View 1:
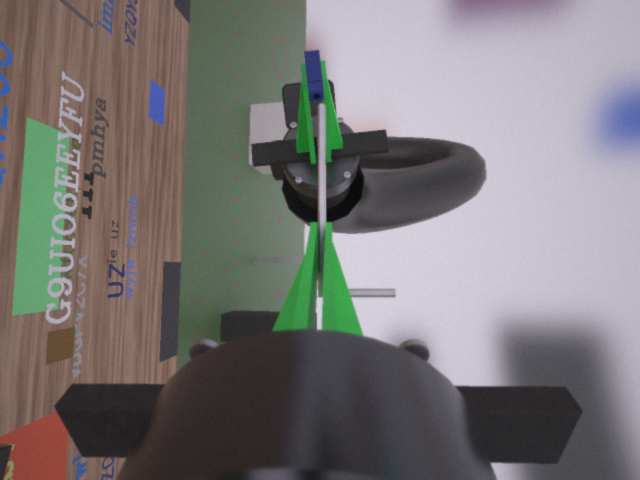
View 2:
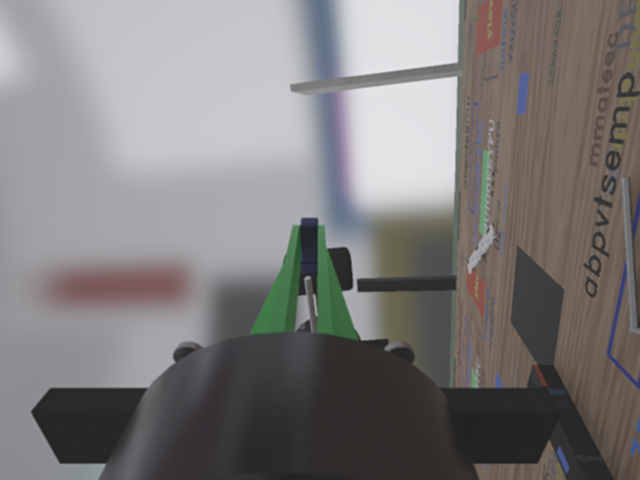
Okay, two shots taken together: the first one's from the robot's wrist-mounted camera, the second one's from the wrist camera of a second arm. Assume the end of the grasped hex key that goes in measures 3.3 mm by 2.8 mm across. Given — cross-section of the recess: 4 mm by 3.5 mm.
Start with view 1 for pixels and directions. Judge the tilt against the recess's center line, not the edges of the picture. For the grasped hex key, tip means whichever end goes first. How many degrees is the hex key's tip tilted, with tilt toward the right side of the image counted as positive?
6°

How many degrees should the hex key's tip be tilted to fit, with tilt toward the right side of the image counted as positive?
-6°

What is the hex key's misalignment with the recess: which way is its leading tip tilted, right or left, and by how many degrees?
Right, 6 degrees

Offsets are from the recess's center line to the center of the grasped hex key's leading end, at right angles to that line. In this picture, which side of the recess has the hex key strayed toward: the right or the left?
It has strayed toward the right.

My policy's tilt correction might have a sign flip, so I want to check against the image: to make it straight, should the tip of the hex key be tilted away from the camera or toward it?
The tip should be tilted away from the camera.

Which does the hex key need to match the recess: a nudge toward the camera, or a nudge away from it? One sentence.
It needs a nudge away from the camera.

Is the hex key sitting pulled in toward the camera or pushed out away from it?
Pulled in toward the camera, 8.4 mm.

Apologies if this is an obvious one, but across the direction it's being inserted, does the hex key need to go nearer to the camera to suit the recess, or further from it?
further
